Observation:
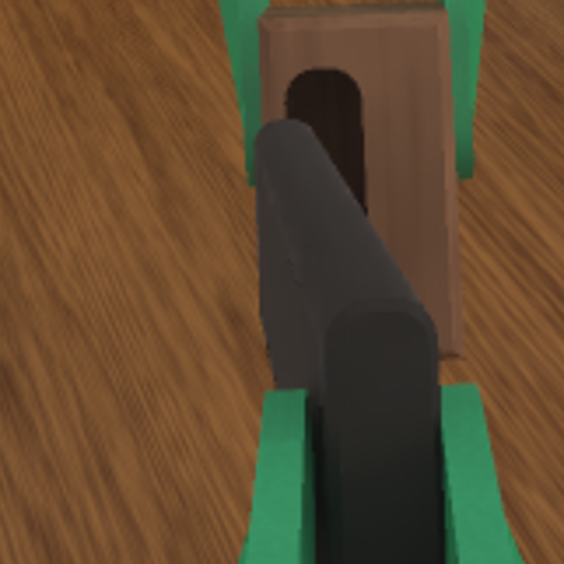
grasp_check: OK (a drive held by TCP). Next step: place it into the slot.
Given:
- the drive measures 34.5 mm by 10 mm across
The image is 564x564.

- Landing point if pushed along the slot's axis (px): (290, 216)
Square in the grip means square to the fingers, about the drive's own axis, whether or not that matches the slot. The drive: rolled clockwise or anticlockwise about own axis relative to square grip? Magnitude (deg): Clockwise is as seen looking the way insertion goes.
0°
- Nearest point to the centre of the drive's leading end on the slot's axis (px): (325, 192)
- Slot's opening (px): (326, 182)
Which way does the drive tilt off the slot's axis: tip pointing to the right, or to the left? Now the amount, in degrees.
Left, 8°
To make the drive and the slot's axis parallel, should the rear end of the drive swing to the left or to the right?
Left
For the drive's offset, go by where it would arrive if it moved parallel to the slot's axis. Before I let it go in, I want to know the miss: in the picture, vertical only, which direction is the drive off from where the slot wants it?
Down
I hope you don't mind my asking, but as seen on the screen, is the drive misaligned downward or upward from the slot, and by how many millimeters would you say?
Downward, 5.6 mm
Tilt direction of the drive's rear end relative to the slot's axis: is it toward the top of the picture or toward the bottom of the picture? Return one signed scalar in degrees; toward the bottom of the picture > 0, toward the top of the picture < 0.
0
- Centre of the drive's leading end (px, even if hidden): (287, 228)
